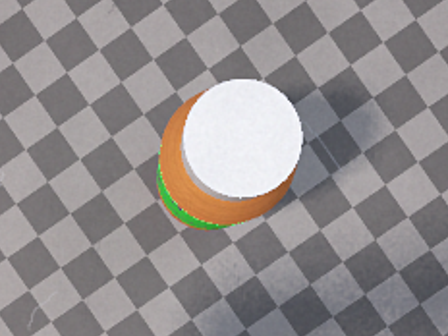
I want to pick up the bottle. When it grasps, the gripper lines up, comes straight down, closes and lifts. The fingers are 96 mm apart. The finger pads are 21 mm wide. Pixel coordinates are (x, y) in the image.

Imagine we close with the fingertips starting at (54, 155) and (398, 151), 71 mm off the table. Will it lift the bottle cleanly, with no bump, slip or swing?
Yes.
